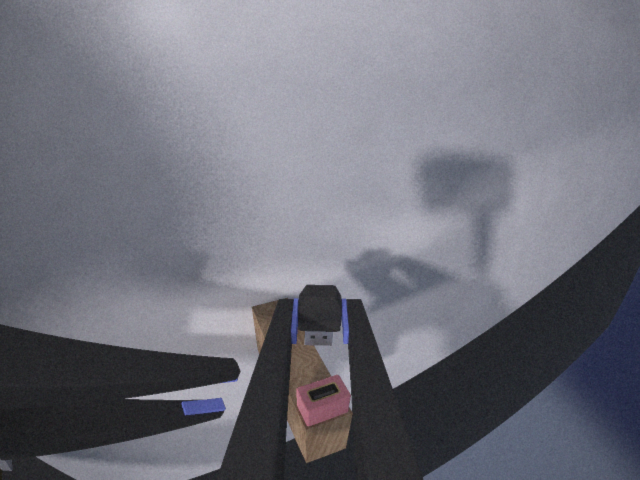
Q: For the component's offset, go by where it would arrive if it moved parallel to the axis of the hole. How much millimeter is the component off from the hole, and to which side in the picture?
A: 3.3 mm to the left
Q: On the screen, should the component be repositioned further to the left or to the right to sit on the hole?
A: It should be repositioned further to the right.
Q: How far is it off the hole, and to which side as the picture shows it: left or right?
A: 3.3 mm to the left
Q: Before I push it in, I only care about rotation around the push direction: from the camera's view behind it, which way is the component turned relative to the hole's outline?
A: Clockwise
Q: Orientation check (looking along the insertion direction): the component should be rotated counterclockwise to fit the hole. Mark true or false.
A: True
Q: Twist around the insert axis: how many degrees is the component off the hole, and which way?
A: 24°, clockwise
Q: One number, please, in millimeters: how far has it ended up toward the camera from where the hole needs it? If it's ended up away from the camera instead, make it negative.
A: -16.2 mm
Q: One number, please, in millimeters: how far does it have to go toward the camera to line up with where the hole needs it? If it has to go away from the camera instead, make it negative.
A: +16.2 mm
